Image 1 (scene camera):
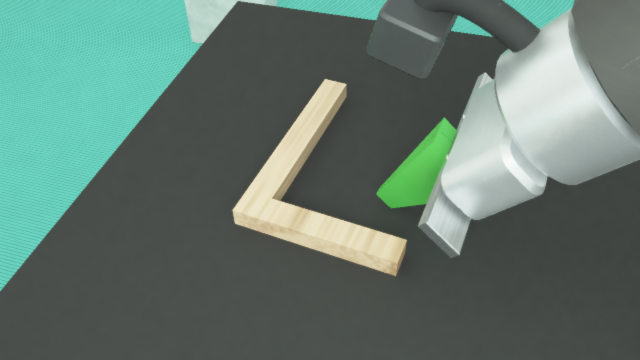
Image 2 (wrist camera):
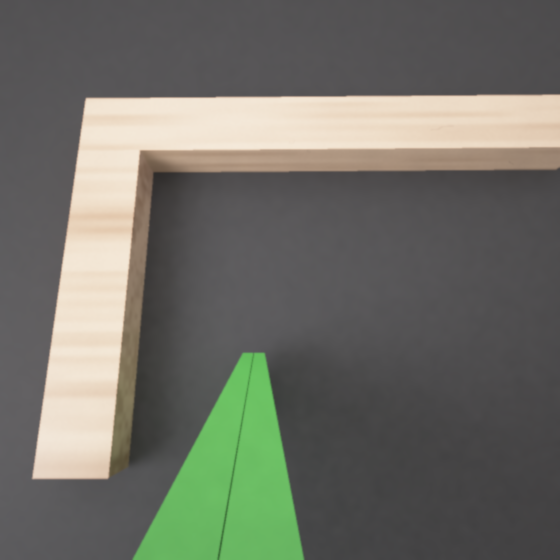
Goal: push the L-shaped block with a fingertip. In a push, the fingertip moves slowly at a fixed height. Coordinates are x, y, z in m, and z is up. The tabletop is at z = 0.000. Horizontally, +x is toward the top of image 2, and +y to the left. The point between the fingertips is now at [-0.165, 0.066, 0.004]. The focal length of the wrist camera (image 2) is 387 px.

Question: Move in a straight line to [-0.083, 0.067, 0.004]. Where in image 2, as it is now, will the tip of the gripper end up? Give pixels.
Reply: [255, 94]

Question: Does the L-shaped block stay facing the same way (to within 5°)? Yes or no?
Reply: Yes

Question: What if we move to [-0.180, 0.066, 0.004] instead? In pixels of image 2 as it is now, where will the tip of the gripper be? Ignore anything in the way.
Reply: [253, 433]
